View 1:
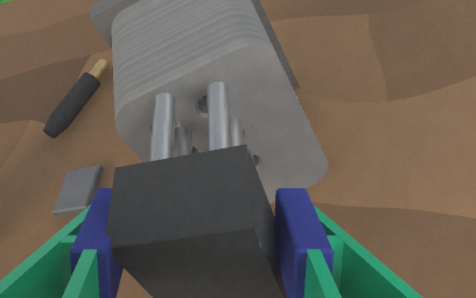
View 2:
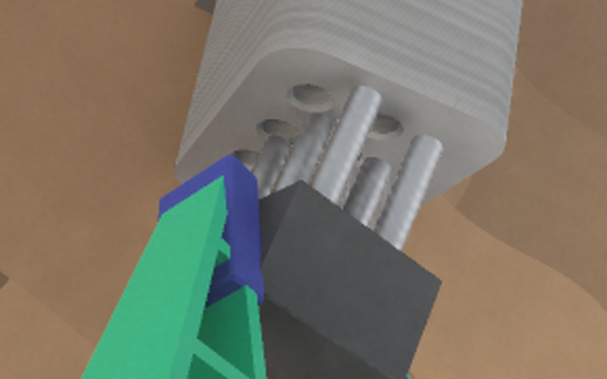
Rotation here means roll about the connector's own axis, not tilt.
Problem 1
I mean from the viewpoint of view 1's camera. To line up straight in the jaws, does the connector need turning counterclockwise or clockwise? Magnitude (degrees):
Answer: Clockwise, 17 degrees
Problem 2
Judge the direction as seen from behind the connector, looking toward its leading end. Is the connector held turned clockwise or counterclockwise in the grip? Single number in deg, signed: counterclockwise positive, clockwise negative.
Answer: 17
